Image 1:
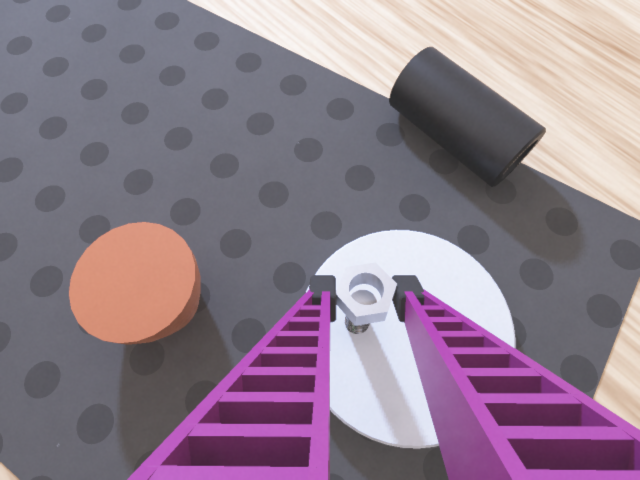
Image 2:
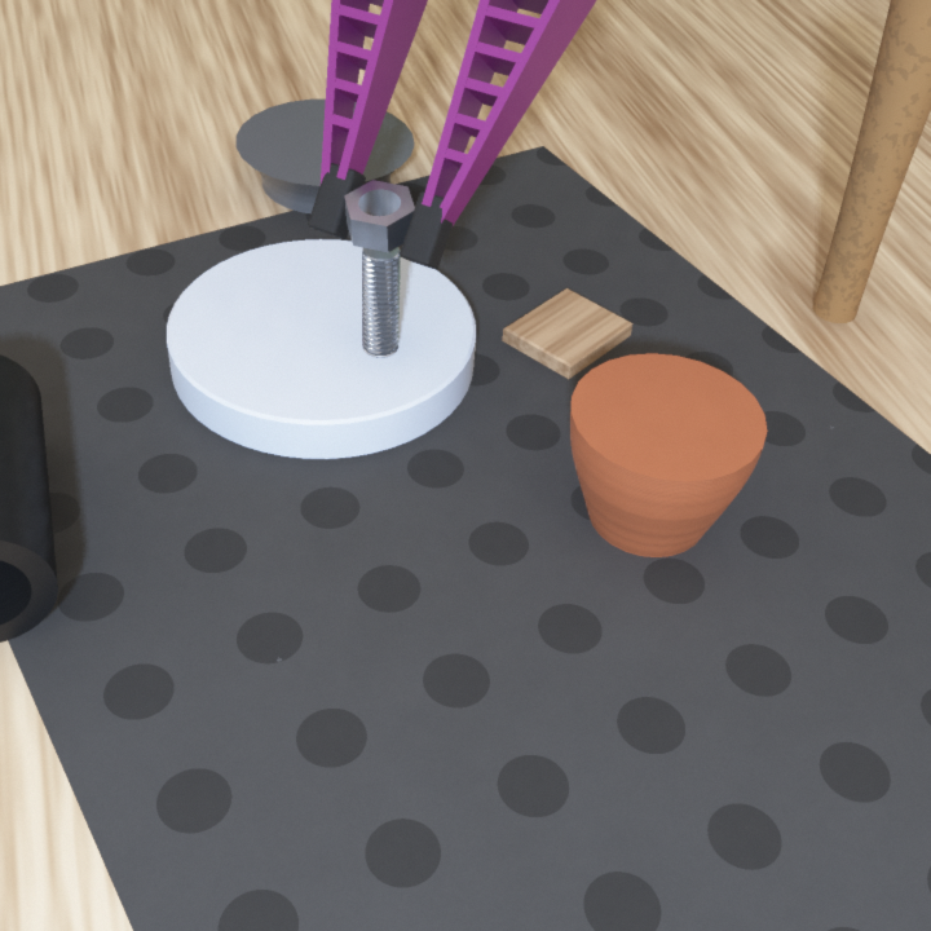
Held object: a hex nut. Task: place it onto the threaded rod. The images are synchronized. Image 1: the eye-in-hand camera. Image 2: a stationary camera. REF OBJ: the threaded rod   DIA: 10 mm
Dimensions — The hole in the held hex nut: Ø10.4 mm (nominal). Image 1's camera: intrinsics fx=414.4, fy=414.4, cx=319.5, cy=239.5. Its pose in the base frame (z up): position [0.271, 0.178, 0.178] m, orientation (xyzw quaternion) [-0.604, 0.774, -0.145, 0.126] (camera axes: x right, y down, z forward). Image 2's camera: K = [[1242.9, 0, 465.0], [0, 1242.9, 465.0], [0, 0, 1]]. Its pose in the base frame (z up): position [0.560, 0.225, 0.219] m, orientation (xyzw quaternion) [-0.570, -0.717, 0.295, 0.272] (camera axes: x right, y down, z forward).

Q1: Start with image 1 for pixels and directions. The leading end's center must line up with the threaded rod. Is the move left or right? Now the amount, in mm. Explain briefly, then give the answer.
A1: Leading end at [364, 299], threaded rod at [362, 303]
Gap along the axis ≈ 5.7 mm
Pushed straight on, it lands at [363, 303]
Its miss has a component of 0.2 px right
Scale that way ≈ 3.07 px/mm
Offset = 0.2 / 3.07 = 0.1 mm
Answer: 0.1 mm left

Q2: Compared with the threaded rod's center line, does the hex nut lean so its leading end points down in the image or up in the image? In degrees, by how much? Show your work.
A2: Leading end at [364, 299]
10 mm back along its center line: [366, 286]
If it were straight, that would be at [367, 290]
The difference has a component of 4.5 px up in the image
At about 3.33 px/mm, that's 4.5 / 3.33 = 1.4 mm
Its top leans asin(1.4 / 10) = 8° that way, so its leading end points down in the image
Answer: 8° down
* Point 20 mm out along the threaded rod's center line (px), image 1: [368, 286]
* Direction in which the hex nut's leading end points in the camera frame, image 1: [0.03, 0.50, 0.87]
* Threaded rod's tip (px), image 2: [381, 249]
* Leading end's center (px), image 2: [381, 230]
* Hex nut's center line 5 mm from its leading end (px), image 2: [380, 214]
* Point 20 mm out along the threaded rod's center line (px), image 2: [382, 179]
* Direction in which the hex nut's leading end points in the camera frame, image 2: [0.00, 0.64, 0.77]
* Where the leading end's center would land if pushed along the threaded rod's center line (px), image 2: [381, 249]
